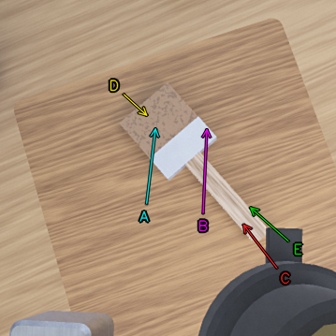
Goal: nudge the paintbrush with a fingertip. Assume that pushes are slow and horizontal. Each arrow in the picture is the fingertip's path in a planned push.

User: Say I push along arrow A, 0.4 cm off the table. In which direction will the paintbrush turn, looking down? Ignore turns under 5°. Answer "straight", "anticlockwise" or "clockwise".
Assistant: clockwise
